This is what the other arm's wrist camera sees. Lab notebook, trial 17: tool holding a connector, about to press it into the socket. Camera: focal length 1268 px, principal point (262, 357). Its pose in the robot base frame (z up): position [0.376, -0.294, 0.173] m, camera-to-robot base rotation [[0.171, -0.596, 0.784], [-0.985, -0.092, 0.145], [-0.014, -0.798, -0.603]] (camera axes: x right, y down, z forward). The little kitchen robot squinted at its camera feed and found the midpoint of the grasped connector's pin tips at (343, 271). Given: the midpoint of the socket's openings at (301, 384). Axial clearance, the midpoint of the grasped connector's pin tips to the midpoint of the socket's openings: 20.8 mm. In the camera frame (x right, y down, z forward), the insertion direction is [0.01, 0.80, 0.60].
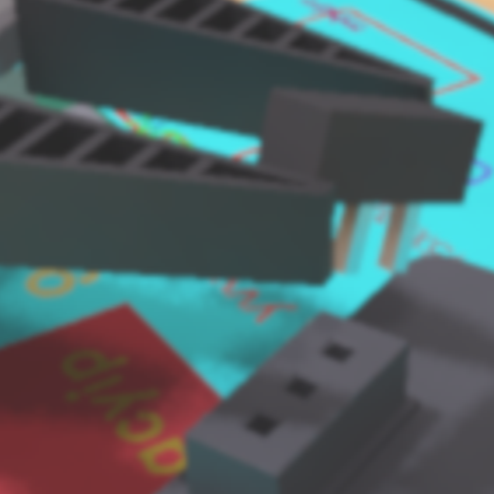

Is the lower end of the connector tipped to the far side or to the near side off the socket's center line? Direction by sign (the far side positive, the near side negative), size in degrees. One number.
-18.1
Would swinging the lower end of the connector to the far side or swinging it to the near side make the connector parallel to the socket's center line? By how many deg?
18.1° to the far side
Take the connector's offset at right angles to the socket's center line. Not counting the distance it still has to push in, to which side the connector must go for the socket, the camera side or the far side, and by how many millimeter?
To the camera side, 4 mm.
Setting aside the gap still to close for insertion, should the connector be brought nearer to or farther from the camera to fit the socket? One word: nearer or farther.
nearer
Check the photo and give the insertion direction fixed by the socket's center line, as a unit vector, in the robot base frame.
[0.00, 0.00, -1.00]
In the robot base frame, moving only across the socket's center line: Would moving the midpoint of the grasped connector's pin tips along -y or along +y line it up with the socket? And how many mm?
6 mm +y
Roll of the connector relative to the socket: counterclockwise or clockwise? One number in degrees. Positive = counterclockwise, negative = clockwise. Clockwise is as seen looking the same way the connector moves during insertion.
-14.7
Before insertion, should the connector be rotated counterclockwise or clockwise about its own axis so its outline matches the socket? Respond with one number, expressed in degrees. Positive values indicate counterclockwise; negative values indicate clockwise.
14.7
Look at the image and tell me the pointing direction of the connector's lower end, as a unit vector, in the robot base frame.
[-0.33, 0.17, -0.93]
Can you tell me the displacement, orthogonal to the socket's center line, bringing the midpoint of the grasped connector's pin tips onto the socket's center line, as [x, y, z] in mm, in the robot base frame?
[-4.6, 6.1, 0.0]
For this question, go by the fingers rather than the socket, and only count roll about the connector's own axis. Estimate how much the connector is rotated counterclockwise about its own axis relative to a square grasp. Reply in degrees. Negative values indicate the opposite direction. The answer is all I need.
-22.5
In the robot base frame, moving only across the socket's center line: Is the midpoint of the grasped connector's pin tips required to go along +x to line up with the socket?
No
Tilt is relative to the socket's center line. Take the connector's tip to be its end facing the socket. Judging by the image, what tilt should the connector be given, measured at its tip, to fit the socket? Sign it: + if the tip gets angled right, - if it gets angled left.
11.8°
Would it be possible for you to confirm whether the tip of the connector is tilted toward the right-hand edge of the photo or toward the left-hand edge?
It is tilted toward the left-hand edge.
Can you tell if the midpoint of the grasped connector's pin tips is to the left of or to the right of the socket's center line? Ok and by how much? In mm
7 mm right
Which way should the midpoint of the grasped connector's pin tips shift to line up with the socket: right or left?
Left
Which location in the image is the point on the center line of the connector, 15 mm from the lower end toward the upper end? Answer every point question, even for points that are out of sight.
(364, 182)
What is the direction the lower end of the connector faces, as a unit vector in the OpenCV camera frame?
[-0.21, 0.92, 0.33]
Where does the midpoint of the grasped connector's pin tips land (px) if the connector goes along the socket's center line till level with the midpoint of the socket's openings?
(340, 371)
